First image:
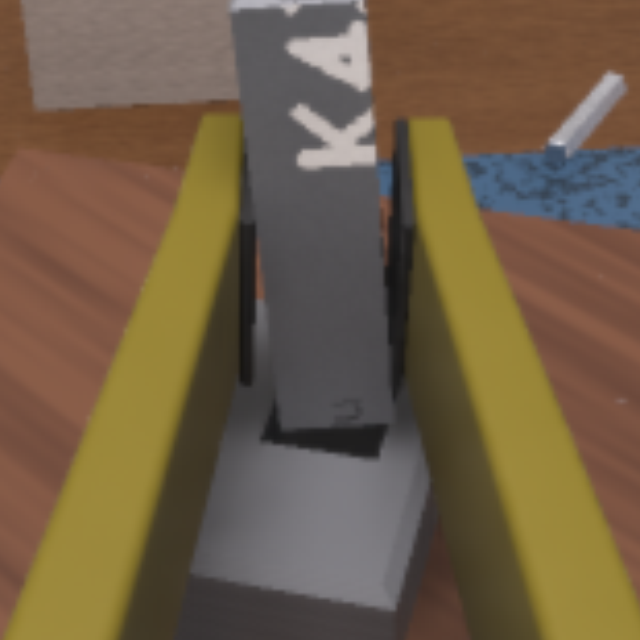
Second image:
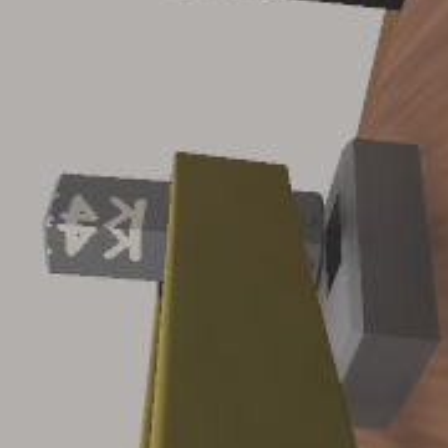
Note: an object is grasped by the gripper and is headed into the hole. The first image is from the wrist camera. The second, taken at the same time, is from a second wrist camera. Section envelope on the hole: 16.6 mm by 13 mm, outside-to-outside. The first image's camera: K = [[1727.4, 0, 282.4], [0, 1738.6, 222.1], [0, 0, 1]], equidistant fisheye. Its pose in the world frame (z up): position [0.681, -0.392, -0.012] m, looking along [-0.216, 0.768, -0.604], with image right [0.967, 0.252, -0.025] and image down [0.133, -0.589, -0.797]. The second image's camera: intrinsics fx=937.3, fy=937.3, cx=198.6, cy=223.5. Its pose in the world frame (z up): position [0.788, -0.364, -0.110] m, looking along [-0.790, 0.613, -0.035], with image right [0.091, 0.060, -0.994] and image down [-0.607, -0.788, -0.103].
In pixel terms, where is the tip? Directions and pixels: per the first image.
(337, 385)
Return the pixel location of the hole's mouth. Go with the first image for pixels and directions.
(335, 399)
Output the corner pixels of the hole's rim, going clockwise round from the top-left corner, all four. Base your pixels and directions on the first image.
(297, 342), (408, 358), (377, 460), (259, 441)
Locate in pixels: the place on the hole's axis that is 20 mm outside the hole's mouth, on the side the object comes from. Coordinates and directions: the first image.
(334, 255)
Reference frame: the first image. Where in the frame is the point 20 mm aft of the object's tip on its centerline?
(323, 234)
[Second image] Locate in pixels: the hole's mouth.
(333, 244)
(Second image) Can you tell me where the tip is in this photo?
(321, 242)
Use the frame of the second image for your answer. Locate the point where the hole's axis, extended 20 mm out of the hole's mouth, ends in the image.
(227, 233)
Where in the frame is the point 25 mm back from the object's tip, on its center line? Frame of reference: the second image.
(189, 232)
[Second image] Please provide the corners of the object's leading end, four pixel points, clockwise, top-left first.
(323, 199), (325, 245), (319, 287), (317, 240)
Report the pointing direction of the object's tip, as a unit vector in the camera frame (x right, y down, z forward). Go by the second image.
[1.00, 0.08, -0.04]
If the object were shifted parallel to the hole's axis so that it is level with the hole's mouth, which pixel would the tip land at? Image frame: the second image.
(333, 244)
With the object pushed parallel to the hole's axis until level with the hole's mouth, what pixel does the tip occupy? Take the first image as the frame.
(337, 400)
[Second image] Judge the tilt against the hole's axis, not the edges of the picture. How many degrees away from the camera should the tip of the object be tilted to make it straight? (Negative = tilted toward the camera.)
4°
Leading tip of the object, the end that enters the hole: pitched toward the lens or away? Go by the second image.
Toward the lens
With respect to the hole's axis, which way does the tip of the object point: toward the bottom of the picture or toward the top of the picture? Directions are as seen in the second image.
up
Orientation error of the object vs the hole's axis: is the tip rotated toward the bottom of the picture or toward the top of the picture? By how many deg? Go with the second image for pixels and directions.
2° up
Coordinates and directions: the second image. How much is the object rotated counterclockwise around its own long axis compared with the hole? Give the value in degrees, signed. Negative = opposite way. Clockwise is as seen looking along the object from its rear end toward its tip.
14
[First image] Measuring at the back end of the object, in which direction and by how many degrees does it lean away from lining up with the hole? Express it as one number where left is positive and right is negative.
+4°
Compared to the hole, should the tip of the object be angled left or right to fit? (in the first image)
Left.
